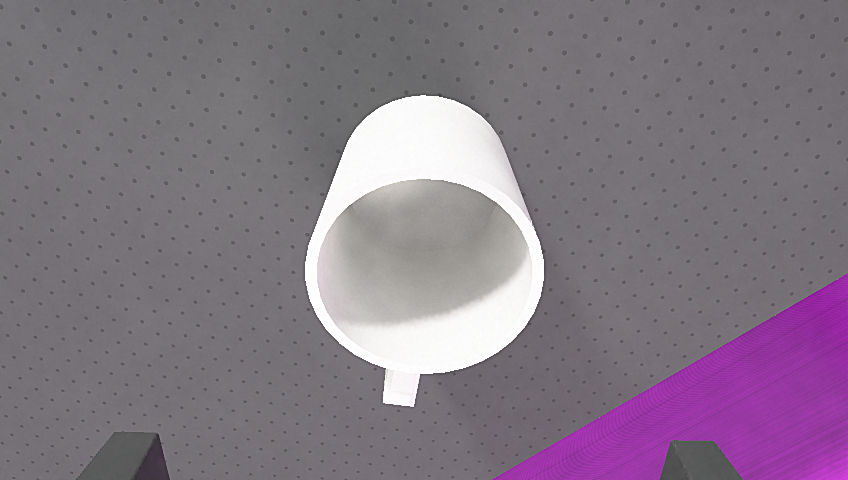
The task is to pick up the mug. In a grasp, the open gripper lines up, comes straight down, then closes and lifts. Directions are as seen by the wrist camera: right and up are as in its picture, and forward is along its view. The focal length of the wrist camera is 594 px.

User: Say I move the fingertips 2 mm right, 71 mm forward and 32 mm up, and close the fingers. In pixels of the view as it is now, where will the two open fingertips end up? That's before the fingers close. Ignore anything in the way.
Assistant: [269, 285] and [579, 291]

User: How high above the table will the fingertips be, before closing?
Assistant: 82 mm

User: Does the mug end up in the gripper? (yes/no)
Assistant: yes

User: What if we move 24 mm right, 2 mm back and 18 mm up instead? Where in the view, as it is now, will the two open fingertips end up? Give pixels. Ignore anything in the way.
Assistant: [285, 383] and [784, 391]

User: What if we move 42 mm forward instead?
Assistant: [233, 412] and [600, 417]

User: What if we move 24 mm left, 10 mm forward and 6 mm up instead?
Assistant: [78, 425] and [533, 432]

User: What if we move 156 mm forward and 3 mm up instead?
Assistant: [311, 334] and [527, 338]

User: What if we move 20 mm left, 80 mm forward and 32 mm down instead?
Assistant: [209, 474] and [507, 478]
